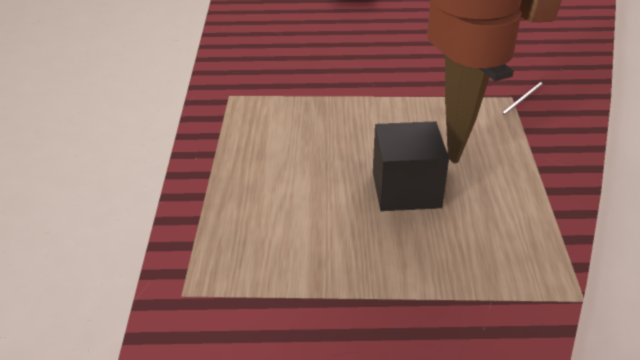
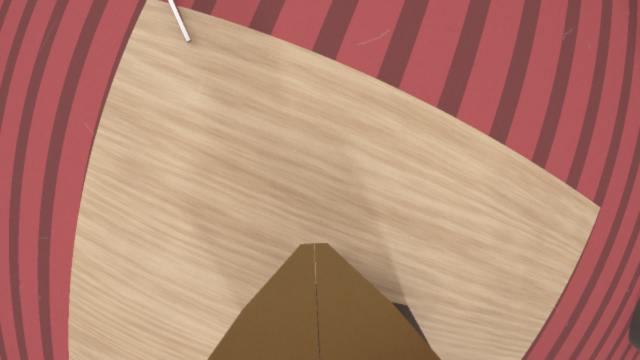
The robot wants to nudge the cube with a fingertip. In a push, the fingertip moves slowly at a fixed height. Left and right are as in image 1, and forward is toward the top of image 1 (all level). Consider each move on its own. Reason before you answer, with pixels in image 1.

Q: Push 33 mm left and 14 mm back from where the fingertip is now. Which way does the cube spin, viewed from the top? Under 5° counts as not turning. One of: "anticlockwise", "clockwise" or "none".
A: Center of mass: [408, 165]
Path: [452, 161] to [417, 171]
Looking along the push, its line passes 11 mm right of the center of mass.
Pushing on the right turns it counterclockwise.
Answer: anticlockwise

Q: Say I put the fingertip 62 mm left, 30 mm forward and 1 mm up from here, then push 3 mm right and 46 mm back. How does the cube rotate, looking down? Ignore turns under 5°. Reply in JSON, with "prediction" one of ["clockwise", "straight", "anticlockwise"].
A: Center of mass: [408, 165]
Path: [381, 140] to [387, 171]
Looking along the push, its line passes 14 mm right of the center of mass.
Pushing on the right turns it counterclockwise.
Answer: {"prediction": "anticlockwise"}

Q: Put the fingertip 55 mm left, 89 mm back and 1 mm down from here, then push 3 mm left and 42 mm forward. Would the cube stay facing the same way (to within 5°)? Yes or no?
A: Center of mass: [408, 165]
Path: [400, 230] to [392, 195]
Looking along the push, its line passes 15 mm left of the center of mass.
Pushing on the left turns it clockwise.
Answer: No

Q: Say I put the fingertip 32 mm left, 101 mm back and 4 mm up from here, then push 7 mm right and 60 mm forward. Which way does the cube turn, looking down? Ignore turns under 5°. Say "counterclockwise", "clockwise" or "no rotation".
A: Center of mass: [408, 165]
Path: [431, 235] to [430, 186]
Looking along the push, its line passes 19 mm right of the center of mass.
Pushing on the right turns it counterclockwise.
Answer: counterclockwise

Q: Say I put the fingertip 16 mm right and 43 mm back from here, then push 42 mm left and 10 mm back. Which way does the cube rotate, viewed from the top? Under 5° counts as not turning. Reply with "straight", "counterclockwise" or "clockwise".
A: Center of mass: [408, 165]
Path: [478, 191] to [430, 199]
Looking along the push, its line passes 25 mm left of the center of mass.
Pushing on the left turns it clockwise.
Answer: clockwise
